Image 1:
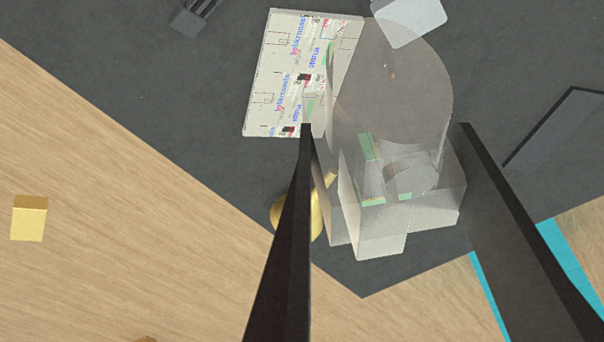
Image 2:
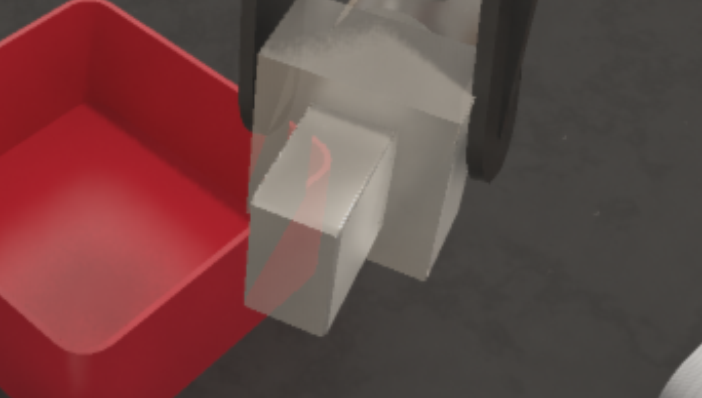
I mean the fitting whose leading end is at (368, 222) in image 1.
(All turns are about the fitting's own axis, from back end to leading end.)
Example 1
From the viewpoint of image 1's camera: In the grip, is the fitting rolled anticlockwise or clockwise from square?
Anticlockwise

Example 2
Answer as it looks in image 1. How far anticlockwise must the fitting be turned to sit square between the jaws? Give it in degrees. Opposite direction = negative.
-11

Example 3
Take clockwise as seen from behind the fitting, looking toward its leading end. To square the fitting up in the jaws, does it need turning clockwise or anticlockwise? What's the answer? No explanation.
Clockwise

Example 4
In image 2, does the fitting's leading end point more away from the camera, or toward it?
Toward
